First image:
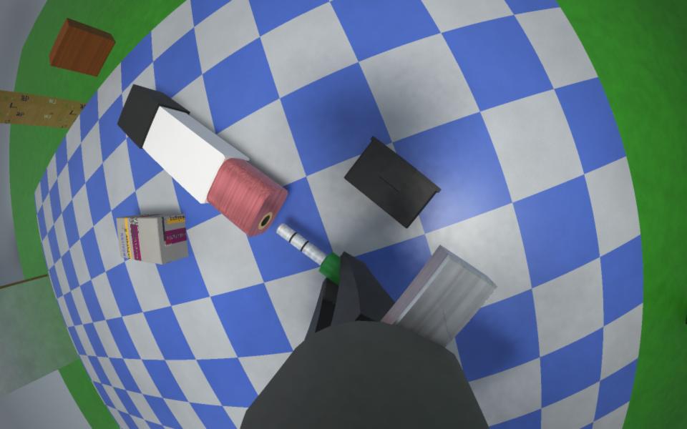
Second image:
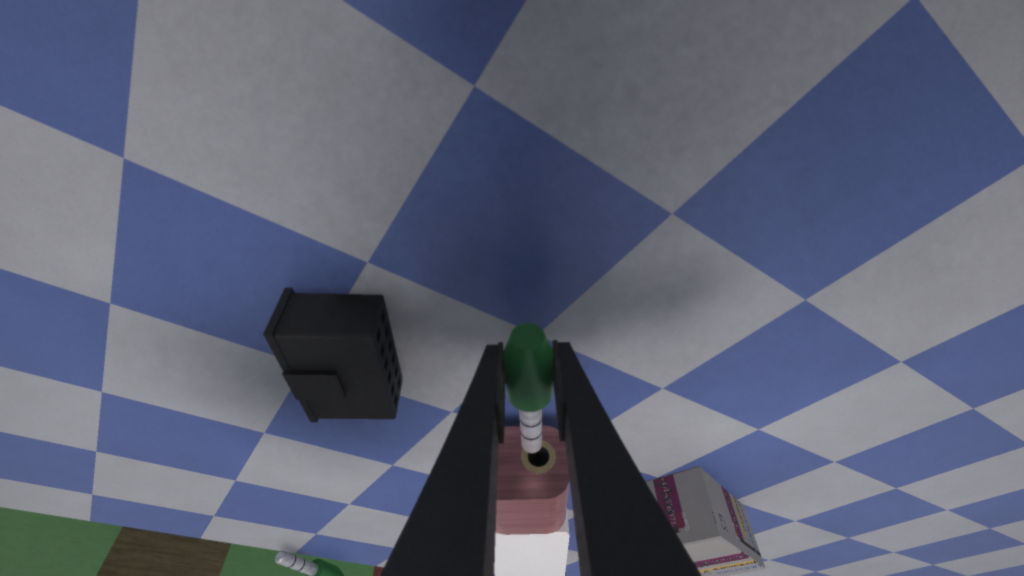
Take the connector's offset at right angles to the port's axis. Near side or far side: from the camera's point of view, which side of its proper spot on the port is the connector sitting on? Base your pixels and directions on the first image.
Near side
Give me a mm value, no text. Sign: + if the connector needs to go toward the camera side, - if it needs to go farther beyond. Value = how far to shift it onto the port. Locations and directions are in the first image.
-1
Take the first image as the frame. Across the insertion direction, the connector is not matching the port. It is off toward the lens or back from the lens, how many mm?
Toward the lens, 1 mm.
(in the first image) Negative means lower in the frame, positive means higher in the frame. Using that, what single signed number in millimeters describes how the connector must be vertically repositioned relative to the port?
-2 mm
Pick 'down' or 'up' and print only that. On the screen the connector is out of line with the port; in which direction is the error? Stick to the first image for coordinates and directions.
up
